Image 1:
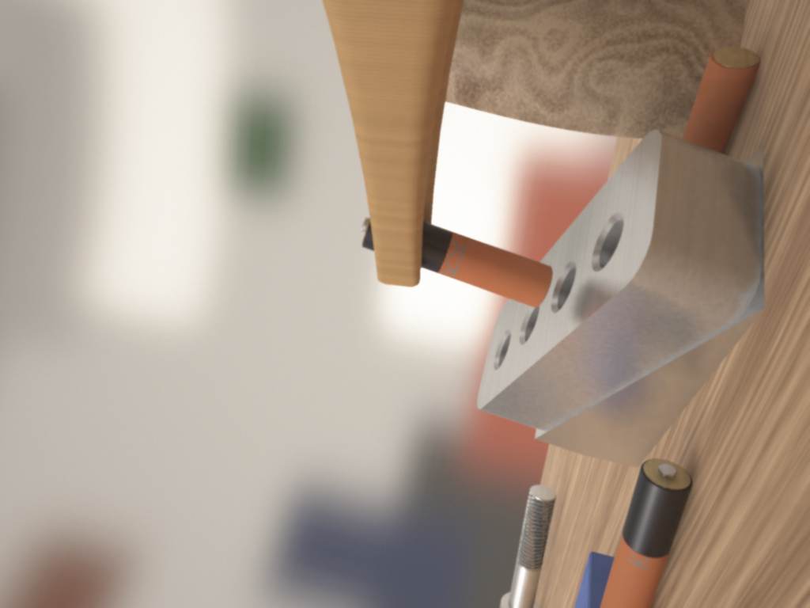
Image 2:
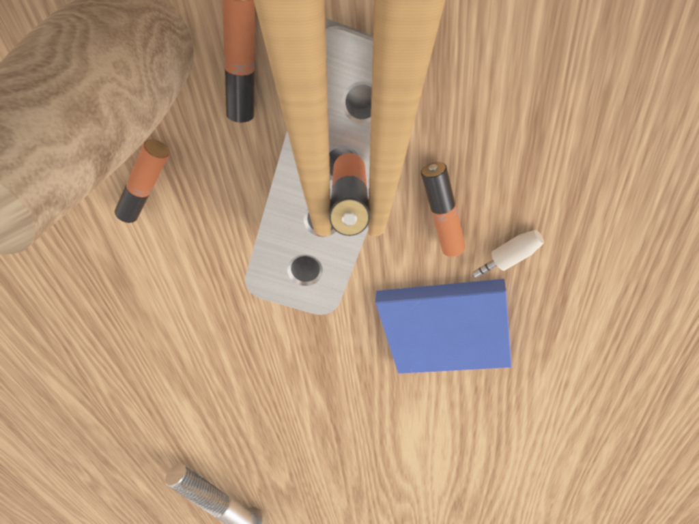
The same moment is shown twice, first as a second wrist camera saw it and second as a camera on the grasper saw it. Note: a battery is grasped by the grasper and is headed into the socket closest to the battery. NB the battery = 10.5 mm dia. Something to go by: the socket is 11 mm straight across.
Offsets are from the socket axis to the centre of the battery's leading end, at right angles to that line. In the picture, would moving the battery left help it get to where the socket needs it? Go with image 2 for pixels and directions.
Yes
